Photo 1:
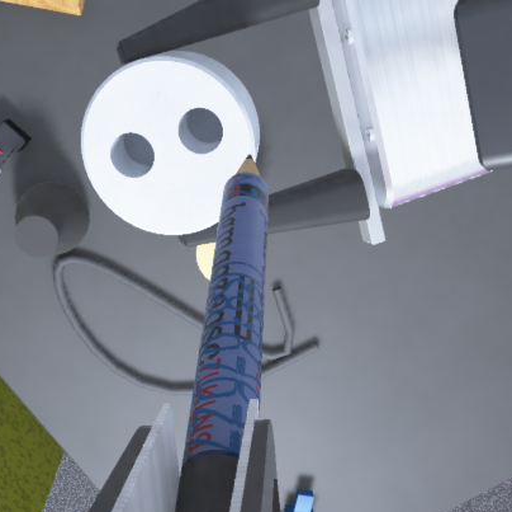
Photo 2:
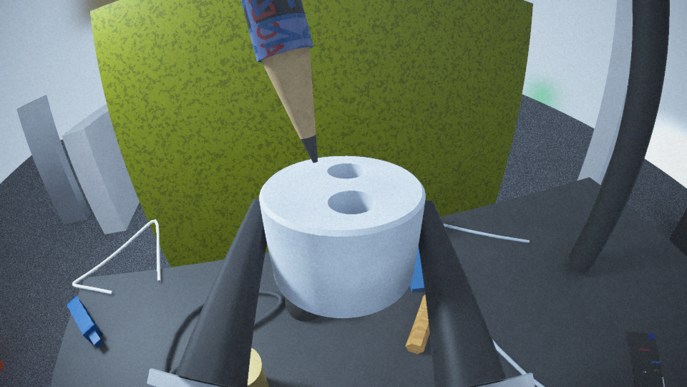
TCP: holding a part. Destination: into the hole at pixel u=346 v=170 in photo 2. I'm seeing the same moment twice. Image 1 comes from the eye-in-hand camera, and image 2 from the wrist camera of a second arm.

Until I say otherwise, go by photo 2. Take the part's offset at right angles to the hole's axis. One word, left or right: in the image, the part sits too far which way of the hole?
left
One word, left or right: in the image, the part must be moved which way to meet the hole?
right
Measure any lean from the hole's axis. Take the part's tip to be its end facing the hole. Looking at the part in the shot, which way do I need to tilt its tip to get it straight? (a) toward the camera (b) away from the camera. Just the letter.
b
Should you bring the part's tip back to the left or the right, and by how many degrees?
The left, 12.6°
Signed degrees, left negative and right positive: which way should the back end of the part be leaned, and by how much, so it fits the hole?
+12.6°
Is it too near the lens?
Yes
